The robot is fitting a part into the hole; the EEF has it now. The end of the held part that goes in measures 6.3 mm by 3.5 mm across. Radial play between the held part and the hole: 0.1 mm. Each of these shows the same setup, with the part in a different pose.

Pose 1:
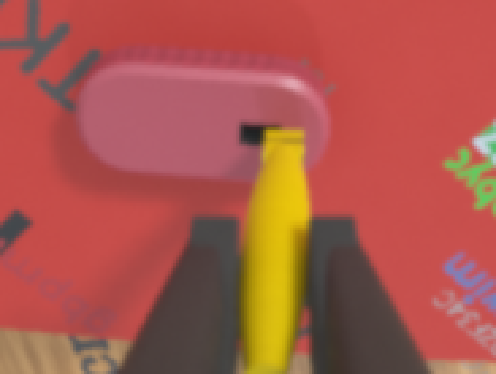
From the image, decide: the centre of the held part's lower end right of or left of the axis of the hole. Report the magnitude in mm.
4.3 mm right

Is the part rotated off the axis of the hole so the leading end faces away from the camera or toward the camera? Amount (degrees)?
6° away

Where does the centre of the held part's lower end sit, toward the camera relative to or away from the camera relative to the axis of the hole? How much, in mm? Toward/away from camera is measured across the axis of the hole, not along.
0.5 mm away

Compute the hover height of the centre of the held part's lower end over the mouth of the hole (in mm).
0.4

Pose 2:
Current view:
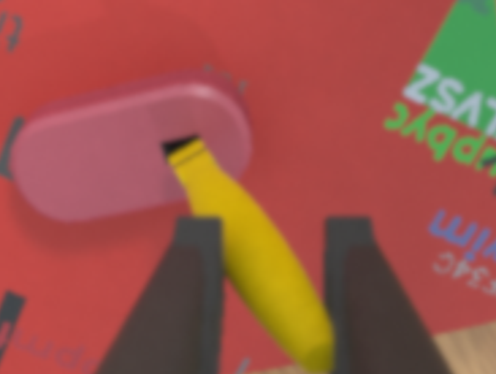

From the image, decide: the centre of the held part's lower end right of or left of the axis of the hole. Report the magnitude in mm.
1.2 mm right

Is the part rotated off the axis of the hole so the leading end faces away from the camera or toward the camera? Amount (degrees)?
9° away

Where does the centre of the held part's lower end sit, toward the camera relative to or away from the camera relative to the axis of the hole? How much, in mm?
0.0 mm

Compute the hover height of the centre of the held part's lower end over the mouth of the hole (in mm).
2.4
